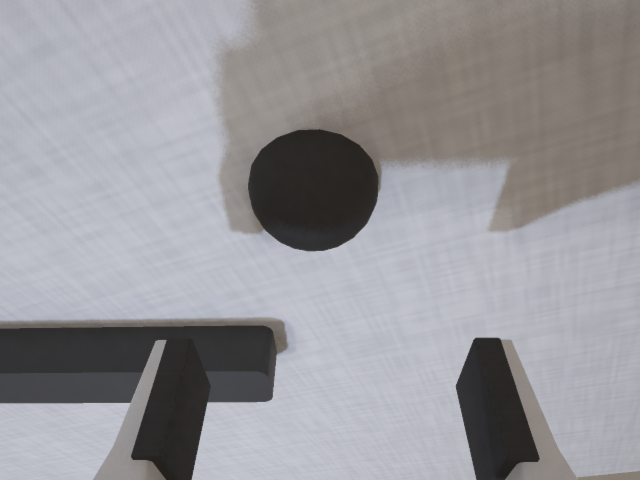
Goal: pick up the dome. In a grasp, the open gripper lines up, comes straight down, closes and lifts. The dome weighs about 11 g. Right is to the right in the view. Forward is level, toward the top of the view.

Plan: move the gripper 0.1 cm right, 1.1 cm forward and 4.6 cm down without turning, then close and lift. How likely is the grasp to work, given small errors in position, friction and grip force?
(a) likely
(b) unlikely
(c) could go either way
a

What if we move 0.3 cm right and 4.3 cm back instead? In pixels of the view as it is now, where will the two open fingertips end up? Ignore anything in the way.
(234, 428) and (444, 429)

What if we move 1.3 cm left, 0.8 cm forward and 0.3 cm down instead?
(152, 335) and (419, 335)

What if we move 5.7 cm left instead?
(3, 360) and (259, 360)

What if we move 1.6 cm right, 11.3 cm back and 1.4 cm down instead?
(285, 460) and (438, 461)
